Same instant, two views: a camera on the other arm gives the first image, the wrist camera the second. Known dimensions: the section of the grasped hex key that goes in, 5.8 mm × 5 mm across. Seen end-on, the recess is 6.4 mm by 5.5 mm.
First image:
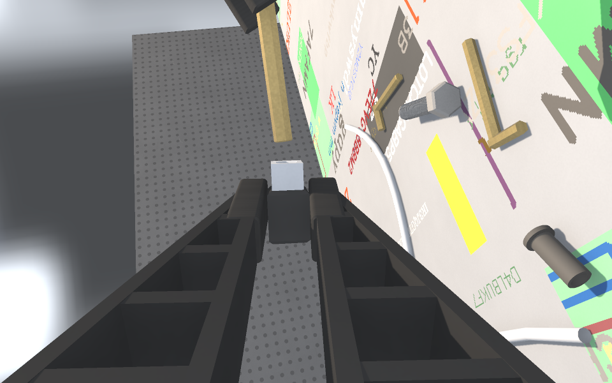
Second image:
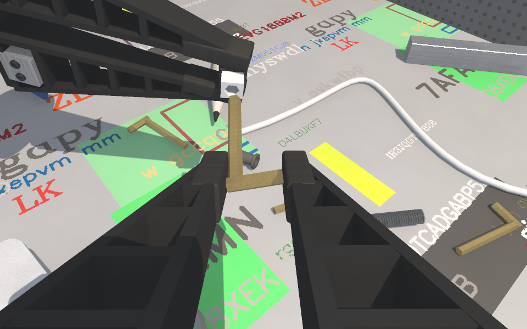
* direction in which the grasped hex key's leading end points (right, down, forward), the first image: [0.13, 0.98, 0.15]
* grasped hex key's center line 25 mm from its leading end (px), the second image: (234, 137)
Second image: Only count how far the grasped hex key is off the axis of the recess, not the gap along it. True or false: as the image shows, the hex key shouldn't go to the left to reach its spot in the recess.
False
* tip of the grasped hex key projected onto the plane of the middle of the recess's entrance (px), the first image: (284, 161)
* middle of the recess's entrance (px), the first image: (286, 162)
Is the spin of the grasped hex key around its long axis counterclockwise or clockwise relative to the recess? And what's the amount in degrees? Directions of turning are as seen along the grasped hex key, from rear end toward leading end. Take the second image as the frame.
17 degrees counterclockwise
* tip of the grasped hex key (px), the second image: (234, 99)
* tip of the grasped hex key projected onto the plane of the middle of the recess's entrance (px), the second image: (234, 90)
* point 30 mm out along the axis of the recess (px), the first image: (282, 59)
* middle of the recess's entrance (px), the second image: (232, 90)
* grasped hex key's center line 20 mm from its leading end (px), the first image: (274, 74)
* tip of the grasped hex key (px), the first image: (283, 141)
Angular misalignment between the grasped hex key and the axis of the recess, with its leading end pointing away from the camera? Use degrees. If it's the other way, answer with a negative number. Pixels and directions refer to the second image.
6
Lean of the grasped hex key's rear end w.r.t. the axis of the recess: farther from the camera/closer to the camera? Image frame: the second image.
closer
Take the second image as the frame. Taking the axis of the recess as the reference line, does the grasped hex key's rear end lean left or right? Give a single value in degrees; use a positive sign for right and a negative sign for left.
1
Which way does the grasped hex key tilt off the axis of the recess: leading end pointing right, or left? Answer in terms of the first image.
right
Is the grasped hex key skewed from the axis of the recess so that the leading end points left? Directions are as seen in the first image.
no
